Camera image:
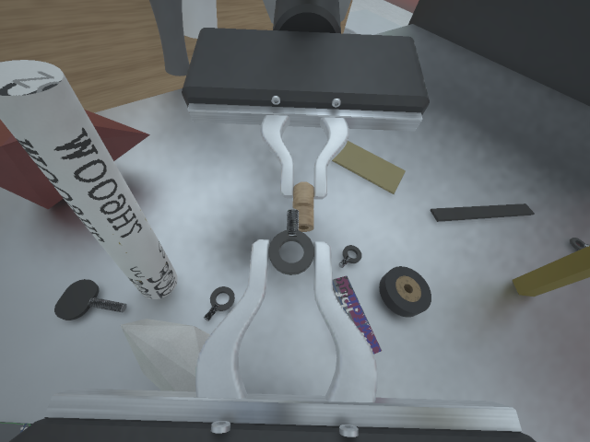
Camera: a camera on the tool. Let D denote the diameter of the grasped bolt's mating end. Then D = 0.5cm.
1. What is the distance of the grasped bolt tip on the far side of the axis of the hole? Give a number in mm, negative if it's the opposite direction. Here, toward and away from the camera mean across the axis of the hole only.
-18.5

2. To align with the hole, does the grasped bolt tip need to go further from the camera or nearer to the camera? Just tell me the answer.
Further

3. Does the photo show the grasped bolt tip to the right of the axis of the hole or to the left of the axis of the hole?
Left

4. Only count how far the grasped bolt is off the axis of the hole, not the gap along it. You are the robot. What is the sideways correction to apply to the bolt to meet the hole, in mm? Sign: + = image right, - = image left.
+4.6 mm

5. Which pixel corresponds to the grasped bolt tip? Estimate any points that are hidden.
(293, 211)

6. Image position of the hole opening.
(303, 228)

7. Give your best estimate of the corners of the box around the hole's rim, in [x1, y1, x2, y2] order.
[297, 225, 308, 230]

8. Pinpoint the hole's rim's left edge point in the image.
(297, 227)

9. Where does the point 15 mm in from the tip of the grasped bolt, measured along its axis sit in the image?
(291, 245)

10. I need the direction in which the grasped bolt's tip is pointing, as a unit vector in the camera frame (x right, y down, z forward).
[0.03, -0.91, 0.40]

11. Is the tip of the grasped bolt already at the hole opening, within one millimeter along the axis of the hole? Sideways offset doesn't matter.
Yes

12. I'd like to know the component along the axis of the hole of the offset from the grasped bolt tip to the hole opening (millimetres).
0.2

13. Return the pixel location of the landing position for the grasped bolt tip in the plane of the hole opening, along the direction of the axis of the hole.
(293, 210)

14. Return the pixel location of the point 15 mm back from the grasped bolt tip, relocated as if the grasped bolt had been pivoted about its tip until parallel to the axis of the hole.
(291, 245)

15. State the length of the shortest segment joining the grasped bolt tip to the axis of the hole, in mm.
19.1
